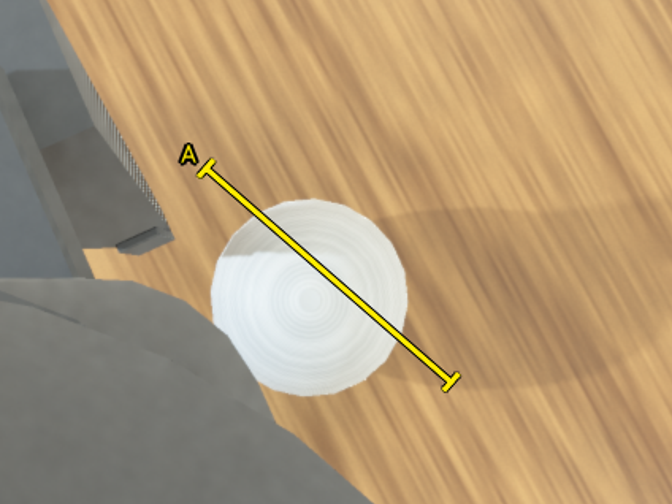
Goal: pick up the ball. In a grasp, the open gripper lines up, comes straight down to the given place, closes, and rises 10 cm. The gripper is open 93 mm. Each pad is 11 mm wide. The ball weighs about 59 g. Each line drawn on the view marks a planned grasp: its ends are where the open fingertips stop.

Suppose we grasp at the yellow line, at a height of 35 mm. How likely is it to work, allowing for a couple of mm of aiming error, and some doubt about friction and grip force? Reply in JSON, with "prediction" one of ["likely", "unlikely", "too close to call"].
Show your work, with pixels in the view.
Open fingertips: (206, 168) and (451, 382)
Way in: clear.
The fingers overlap it by 23 mm from their tips.
Width at the pads: 54 mm
Once gripped, the pads press on it about 15° from head-on.
Weight: about 59 g
Center of mass: (309, 296), 8 mm horizontally from the middle of where it's gripped
The pads can hold that.
Answer: {"prediction": "likely"}
